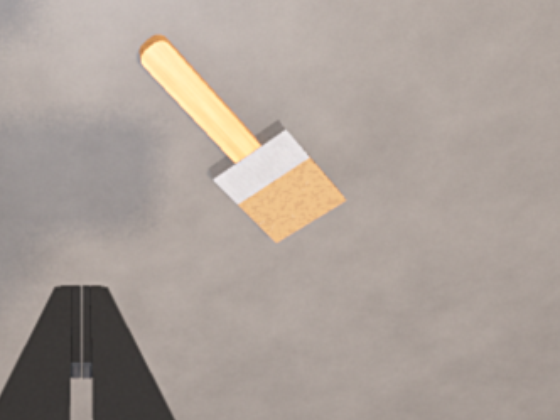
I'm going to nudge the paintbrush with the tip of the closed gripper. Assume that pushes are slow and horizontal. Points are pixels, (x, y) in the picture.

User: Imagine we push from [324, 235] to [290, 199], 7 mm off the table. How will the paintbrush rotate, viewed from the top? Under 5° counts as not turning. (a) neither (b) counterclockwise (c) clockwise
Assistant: a
